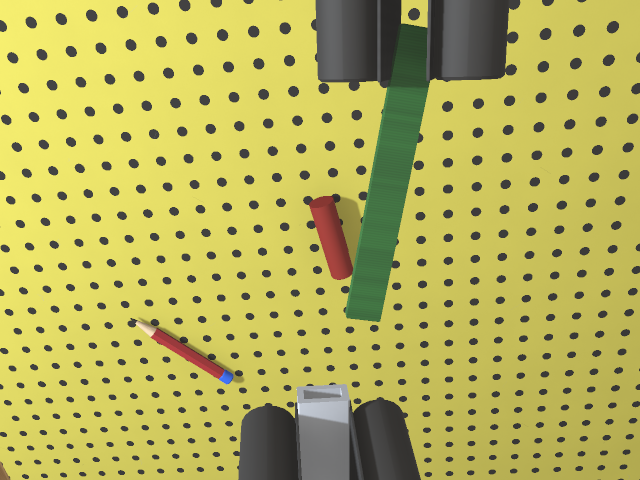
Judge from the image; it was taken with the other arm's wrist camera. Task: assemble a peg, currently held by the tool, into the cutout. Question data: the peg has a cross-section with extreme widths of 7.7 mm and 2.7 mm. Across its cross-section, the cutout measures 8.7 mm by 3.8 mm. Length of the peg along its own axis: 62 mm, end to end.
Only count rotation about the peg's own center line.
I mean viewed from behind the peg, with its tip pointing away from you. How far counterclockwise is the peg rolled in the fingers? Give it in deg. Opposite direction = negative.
20

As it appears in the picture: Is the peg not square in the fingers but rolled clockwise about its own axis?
No

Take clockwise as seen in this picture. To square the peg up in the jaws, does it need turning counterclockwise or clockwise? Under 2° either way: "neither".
Clockwise
